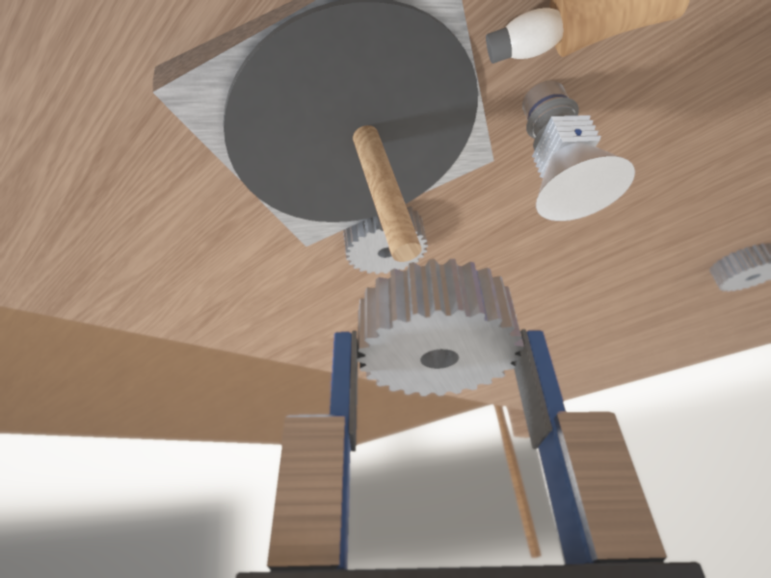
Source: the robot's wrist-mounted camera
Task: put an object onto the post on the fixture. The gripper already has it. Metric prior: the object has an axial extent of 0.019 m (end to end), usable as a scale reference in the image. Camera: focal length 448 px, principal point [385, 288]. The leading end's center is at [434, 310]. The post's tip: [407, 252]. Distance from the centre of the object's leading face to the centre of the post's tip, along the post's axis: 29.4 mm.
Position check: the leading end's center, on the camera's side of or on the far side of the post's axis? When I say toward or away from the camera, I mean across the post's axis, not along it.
Camera's side
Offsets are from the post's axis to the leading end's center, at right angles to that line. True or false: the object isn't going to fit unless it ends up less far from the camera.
False
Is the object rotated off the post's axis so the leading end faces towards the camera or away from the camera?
Away
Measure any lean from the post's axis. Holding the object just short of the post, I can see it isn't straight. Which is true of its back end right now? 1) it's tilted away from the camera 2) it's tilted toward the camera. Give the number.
2
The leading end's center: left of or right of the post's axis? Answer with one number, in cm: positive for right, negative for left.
0.21
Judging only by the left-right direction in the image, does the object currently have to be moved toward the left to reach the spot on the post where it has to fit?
Yes
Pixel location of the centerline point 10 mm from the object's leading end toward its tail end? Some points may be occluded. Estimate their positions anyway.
[436, 335]
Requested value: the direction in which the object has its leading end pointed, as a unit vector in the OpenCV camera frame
[-0.02, -0.77, 0.63]
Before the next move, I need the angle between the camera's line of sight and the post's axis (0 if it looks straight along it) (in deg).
57
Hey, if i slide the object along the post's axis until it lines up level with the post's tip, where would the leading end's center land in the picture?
[409, 242]
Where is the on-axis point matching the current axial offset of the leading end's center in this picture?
[430, 319]
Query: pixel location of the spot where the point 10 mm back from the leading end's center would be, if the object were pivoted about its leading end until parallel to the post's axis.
[443, 336]
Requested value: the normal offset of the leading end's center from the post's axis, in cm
0.65
